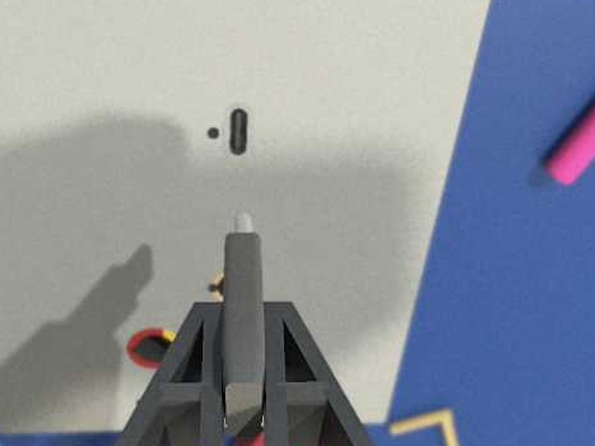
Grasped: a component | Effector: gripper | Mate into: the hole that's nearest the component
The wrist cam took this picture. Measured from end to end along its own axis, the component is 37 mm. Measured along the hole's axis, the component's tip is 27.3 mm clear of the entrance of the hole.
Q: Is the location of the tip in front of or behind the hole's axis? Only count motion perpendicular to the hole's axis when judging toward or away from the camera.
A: behind
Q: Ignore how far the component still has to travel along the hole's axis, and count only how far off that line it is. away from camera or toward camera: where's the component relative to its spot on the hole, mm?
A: away from camera, 2 mm
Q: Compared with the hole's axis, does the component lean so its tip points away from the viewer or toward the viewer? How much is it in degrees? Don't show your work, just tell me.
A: 4° away
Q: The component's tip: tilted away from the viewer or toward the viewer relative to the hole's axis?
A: away
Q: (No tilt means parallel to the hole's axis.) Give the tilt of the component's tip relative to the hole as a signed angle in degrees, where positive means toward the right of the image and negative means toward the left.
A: +3°
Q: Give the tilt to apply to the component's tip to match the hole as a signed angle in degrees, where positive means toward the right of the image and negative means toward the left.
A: -3°
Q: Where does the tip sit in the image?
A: (242, 236)
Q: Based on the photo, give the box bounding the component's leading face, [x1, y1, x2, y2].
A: [234, 212, 251, 259]
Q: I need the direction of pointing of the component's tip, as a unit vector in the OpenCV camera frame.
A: [-0.01, -0.67, 0.75]
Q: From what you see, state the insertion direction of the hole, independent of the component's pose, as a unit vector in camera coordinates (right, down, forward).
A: [-0.07, -0.71, 0.70]
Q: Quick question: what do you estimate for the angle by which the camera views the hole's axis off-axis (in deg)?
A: 29
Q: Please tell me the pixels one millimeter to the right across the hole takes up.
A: 5.8
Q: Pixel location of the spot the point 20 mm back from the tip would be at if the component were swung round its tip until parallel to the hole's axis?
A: (252, 326)
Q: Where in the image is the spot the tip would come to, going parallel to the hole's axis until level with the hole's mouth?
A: (232, 144)
